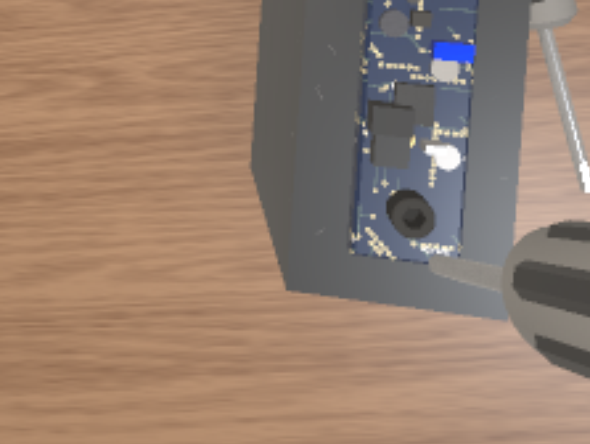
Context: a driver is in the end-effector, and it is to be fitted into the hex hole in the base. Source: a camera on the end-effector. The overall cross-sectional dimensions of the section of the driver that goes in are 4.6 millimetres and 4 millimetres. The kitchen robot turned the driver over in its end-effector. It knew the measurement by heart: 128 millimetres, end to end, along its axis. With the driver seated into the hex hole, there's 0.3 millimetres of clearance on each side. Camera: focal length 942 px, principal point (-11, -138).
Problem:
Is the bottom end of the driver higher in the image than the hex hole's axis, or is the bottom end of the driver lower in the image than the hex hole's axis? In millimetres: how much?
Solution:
4 mm lower
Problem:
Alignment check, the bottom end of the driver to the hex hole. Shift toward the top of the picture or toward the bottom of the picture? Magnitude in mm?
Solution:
4 mm up
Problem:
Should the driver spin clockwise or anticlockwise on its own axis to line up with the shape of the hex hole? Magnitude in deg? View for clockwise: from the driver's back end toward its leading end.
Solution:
Hard to tell from this view: probably between 11° anticlockwise and 44° anticlockwise. I'd look again from closer, or from another side.
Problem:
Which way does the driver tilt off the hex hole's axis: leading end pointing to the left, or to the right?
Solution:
Left
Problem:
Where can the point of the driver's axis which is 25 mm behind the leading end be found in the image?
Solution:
(483, 275)
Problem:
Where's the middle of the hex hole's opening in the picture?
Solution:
(414, 219)
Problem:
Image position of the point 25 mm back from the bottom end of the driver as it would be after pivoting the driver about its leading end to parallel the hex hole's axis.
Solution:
(473, 317)
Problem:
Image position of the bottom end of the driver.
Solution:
(437, 264)
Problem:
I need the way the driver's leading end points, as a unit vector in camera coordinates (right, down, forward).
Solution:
[0.08, 0.32, 0.94]
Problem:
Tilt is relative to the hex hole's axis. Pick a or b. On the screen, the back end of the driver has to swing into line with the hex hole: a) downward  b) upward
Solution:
a
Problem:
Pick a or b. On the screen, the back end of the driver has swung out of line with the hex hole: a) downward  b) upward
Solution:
b
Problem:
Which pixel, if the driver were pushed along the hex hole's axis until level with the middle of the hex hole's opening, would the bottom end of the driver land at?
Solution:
(419, 238)
